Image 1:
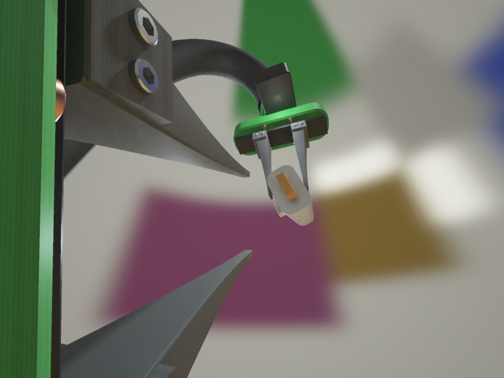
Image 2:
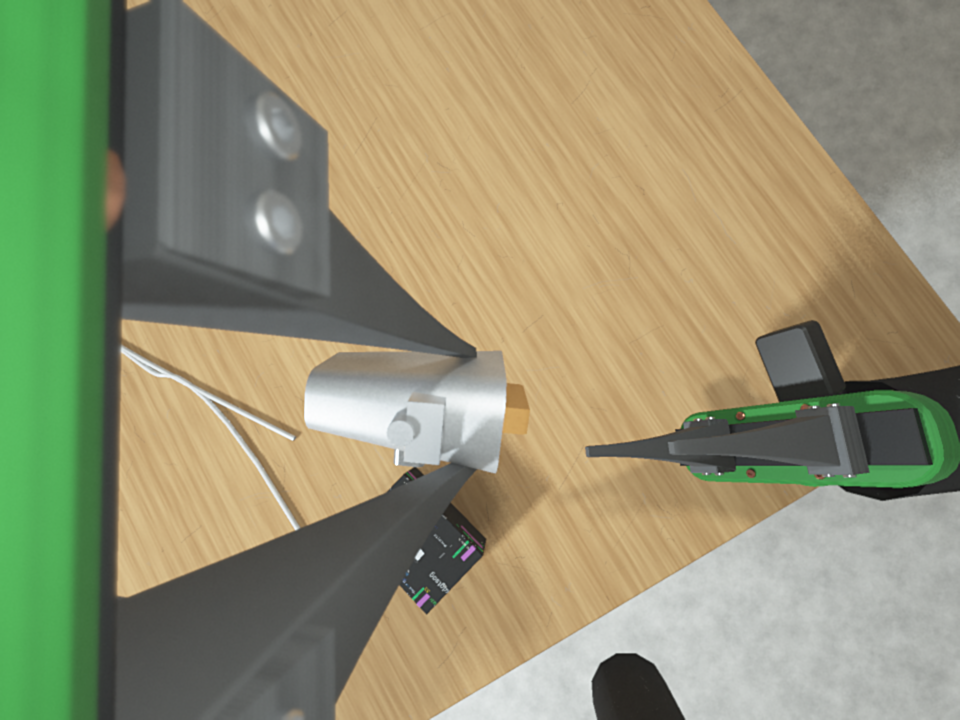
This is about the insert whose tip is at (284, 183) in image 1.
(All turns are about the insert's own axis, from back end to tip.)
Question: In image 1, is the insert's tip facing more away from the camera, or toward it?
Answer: toward

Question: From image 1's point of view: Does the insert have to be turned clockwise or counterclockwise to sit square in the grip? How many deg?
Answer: 17° clockwise
